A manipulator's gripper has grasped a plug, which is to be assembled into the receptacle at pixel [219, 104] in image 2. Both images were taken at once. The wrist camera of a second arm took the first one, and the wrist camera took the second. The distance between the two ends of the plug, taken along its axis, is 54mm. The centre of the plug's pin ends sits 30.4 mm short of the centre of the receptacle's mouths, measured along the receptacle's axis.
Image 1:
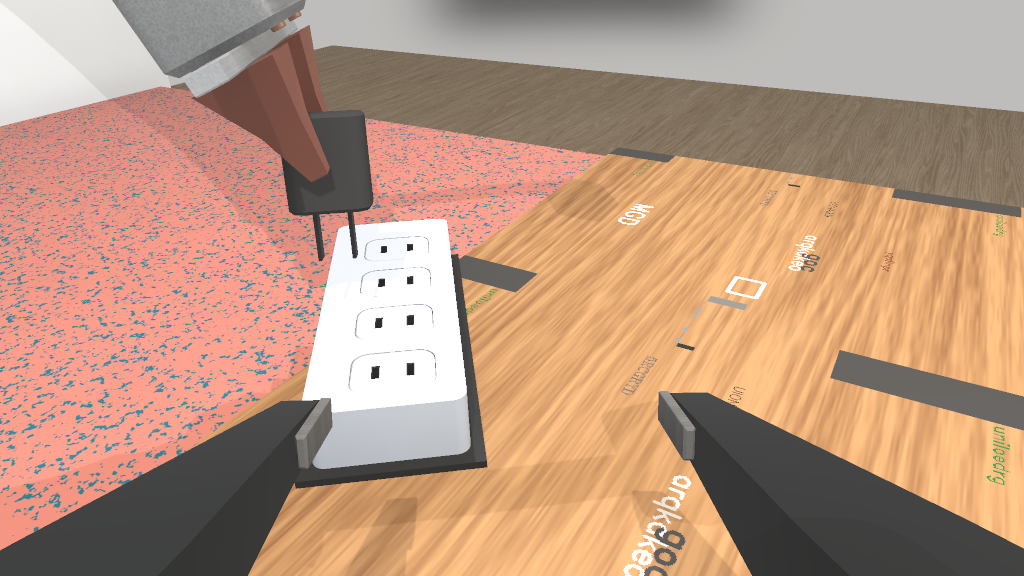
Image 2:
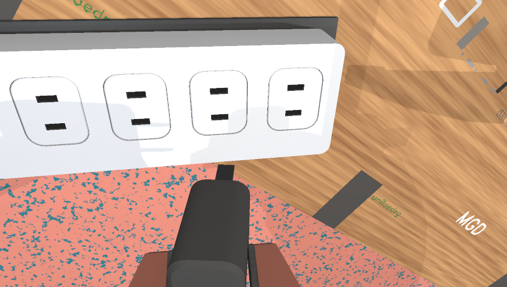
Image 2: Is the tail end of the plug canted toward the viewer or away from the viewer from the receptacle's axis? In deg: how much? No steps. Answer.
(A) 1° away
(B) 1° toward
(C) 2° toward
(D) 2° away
C
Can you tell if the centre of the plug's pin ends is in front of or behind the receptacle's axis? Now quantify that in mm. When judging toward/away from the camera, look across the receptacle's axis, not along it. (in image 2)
behind, 17.7 mm
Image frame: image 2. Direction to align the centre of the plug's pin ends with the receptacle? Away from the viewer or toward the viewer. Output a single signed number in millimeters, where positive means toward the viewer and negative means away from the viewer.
17.7
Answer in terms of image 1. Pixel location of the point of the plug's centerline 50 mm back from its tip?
x=322, y=124
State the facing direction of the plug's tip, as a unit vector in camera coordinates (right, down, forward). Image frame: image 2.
[0.03, -0.53, 0.85]
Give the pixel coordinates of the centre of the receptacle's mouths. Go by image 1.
x=394, y=321
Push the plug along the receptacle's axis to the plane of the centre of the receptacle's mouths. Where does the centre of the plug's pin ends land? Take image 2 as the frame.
x=219, y=139
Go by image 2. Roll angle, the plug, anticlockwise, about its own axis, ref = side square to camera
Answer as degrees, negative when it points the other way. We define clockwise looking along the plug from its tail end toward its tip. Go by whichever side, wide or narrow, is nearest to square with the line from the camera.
8
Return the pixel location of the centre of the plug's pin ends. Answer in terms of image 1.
x=338, y=258
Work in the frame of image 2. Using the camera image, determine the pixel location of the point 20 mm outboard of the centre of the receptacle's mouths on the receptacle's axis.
x=223, y=126
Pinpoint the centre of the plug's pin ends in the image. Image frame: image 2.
x=226, y=178
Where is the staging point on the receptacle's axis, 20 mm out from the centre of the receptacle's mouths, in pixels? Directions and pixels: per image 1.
x=389, y=278
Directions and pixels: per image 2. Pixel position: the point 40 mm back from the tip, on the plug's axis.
x=213, y=259
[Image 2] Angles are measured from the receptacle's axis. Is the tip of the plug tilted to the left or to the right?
The tip is tilted to the right.
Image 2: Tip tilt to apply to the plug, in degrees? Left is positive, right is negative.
+12°
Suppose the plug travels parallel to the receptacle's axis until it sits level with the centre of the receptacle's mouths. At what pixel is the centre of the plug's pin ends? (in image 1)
x=349, y=325
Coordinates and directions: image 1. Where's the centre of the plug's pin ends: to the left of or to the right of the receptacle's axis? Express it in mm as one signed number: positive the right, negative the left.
-17.8
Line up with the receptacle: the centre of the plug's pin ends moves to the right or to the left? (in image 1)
right
